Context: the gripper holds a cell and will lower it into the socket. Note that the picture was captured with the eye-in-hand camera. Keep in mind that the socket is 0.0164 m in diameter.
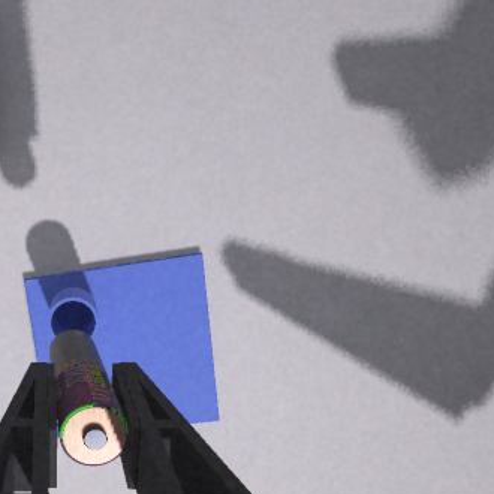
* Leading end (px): (72, 351)
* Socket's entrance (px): (73, 322)
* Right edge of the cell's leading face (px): (96, 351)
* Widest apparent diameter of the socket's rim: 45 px
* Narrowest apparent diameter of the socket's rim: 43 px
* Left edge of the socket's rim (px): (50, 322)
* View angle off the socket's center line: 12°

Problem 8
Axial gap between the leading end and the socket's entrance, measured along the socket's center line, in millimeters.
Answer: Unclear from nearly end-on: probably 29 to 48 mm. A look from the side would settle it.
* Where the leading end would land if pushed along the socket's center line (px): (73, 327)

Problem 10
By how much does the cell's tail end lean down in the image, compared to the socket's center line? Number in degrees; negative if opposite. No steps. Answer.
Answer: 4

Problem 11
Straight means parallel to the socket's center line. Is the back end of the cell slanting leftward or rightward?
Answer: It slants rightward.

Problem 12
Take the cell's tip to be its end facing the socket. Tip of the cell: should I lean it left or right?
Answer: Right.

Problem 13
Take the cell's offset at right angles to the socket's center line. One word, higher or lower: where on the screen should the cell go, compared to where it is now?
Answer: higher

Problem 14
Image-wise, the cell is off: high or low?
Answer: Low
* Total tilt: 7°
